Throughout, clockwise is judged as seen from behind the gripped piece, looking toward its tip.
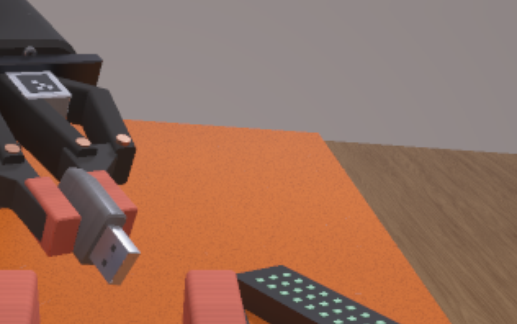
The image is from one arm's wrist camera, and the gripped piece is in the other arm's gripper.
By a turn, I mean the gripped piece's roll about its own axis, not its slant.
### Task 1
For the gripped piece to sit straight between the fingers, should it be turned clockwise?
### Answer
yes
